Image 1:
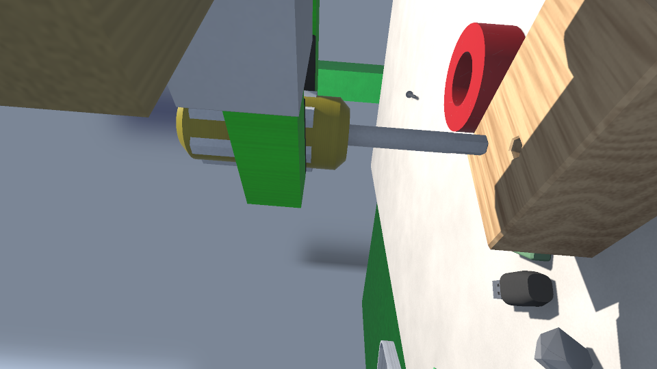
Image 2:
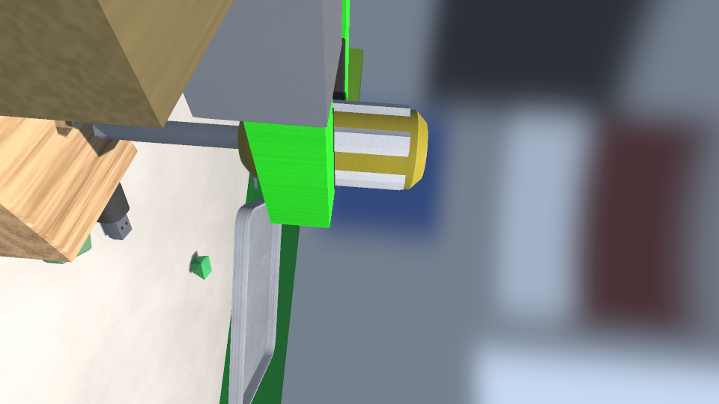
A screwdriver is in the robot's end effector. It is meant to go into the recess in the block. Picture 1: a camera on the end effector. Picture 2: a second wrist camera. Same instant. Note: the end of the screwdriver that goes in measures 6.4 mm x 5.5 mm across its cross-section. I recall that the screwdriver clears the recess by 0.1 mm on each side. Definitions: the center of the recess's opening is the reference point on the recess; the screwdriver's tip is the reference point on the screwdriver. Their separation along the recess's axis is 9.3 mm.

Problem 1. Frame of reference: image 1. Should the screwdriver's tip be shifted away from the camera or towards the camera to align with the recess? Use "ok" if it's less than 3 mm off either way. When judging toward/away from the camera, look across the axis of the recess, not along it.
ok
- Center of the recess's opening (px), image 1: (515, 148)
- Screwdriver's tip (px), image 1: (484, 145)
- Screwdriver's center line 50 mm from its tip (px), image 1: (319, 132)
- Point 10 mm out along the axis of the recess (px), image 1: (481, 145)
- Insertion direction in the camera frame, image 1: [1.00, 0.08, -0.01]
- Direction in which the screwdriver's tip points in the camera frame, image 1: [1.00, 0.08, 0.00]
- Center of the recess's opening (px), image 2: (65, 124)
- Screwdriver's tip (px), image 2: (98, 127)
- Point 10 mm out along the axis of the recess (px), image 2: (101, 127)
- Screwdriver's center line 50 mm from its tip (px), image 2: (278, 140)
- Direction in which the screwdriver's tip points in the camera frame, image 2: [-1.00, -0.07, 0.01]
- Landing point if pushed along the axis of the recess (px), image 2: (65, 124)
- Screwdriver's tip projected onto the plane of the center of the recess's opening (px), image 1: (515, 148)
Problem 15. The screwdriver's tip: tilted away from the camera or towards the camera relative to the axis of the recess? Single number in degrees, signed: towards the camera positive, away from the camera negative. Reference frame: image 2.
0
